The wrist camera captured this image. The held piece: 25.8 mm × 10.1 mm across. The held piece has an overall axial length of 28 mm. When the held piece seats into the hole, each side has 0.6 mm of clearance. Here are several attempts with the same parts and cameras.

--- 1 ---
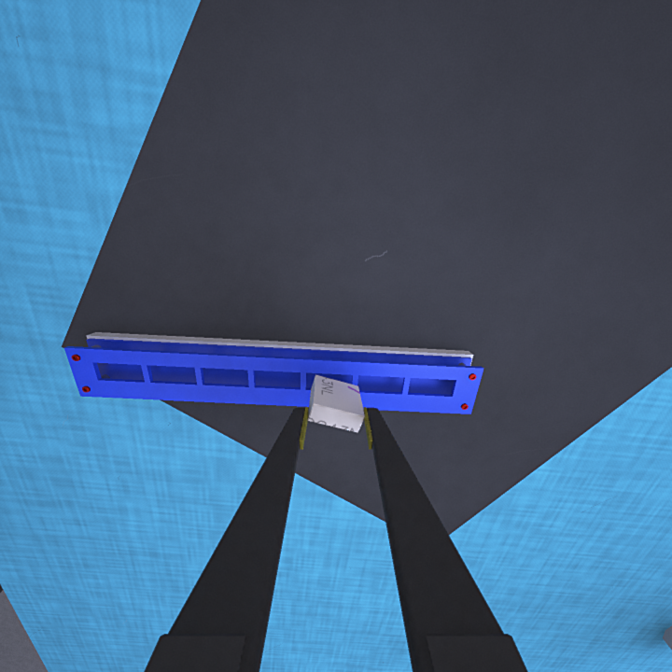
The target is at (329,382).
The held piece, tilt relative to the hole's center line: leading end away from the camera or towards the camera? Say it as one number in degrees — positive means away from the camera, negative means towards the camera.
0
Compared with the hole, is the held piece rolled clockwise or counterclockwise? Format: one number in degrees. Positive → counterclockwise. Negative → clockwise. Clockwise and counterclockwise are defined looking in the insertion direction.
-15
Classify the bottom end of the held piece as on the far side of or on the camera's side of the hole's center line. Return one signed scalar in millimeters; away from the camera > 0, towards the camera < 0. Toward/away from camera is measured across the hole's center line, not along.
2.8
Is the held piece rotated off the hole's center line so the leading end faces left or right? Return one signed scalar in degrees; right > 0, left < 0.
-2
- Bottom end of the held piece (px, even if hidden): (334,387)

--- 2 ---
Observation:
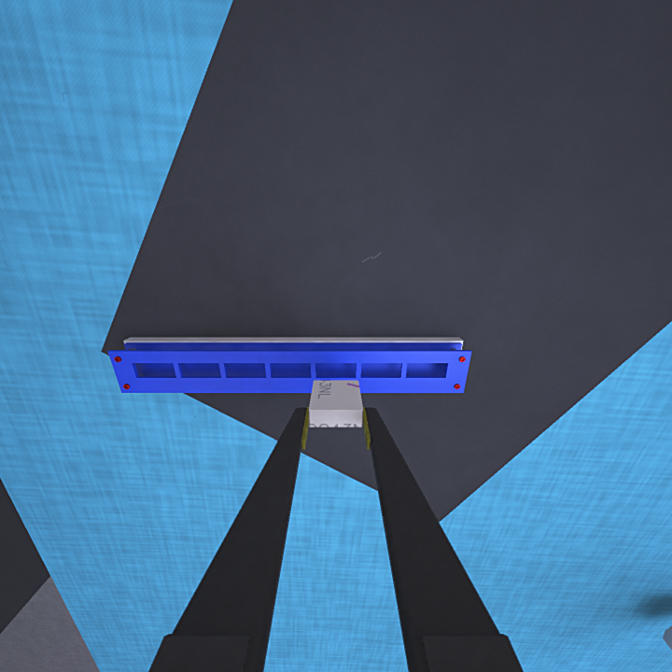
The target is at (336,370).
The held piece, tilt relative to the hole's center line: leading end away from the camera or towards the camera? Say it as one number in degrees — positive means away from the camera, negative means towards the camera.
0
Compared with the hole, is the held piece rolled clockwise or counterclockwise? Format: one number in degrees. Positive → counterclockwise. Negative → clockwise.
0
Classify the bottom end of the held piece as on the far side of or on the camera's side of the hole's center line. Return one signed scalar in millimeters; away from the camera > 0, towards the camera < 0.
0.0
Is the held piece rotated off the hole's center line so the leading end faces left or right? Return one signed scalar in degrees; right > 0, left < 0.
0
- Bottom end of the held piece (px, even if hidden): (336,387)

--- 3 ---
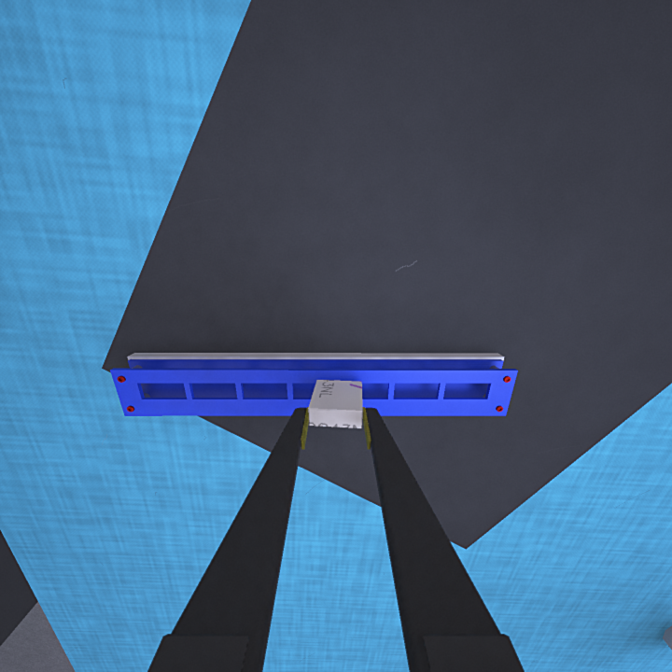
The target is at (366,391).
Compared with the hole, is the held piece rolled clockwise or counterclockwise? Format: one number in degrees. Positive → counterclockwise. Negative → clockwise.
0
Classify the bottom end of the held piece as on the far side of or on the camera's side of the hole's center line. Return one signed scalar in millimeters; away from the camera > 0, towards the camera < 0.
-5.8
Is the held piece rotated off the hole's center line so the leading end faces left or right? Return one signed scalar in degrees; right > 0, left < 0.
5
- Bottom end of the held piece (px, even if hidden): (339,387)

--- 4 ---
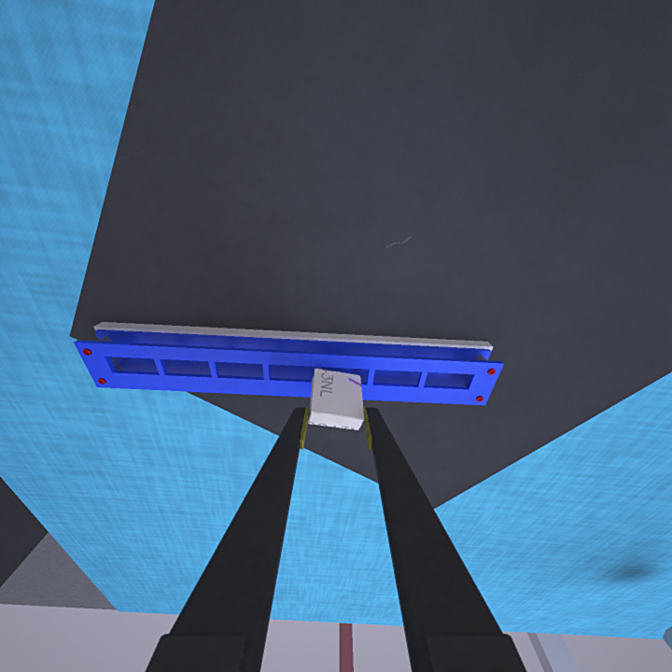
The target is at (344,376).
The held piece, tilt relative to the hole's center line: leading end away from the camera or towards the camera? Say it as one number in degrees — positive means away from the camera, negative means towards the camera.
-10
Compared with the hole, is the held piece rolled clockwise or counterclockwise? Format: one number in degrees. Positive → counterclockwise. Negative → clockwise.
-10
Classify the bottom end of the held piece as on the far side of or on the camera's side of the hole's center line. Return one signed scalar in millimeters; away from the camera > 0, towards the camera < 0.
-0.3
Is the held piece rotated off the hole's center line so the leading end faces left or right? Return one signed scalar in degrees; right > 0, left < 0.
0
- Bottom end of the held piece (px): (336,377)

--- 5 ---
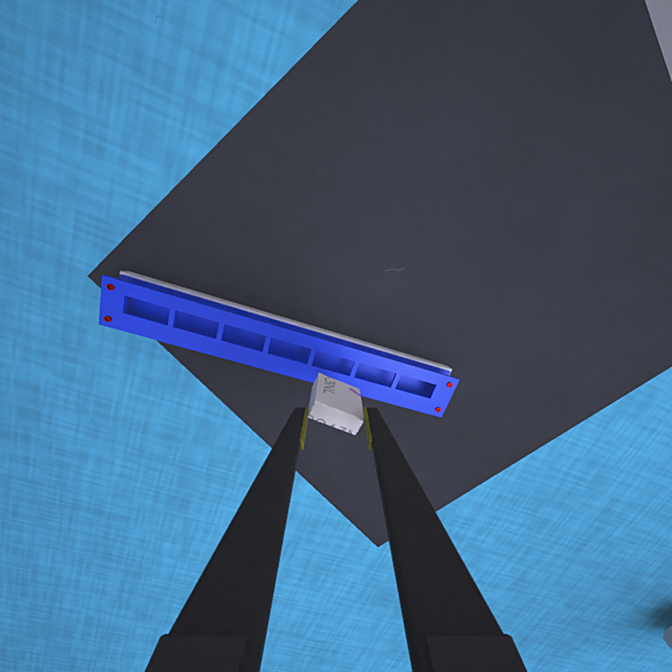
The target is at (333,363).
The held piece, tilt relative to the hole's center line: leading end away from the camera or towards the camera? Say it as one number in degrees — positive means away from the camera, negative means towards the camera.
-4
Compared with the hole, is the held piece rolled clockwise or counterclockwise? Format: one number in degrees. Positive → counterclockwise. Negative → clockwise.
-7
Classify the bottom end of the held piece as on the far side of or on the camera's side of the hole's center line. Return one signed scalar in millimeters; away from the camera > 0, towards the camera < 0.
5.6
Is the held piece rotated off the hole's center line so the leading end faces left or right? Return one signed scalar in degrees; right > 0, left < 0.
2
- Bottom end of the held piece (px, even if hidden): (335,387)

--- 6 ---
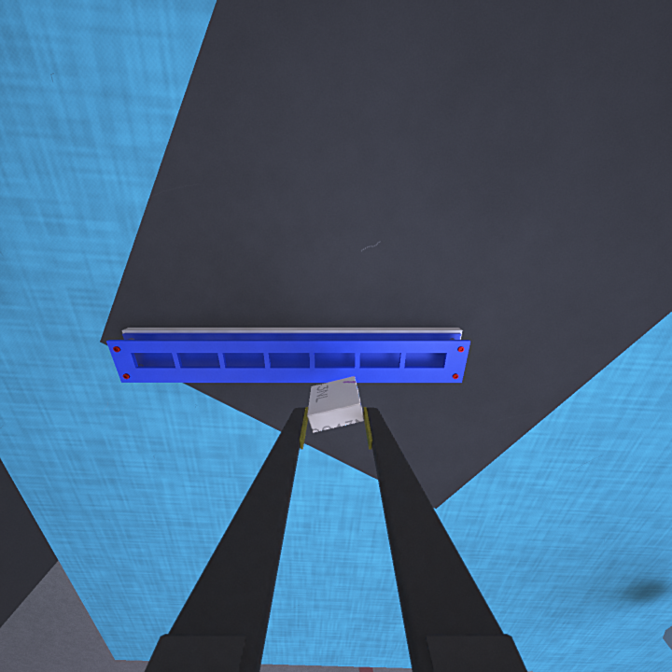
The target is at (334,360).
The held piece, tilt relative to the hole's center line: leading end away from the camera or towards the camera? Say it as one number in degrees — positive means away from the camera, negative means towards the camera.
3
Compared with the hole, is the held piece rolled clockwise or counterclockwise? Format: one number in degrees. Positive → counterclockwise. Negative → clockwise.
14
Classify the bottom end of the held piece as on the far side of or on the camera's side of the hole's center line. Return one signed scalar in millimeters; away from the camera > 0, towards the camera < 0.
6.0
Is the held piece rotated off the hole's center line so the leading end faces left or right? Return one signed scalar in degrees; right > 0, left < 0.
-1
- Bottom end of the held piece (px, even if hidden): (334,388)
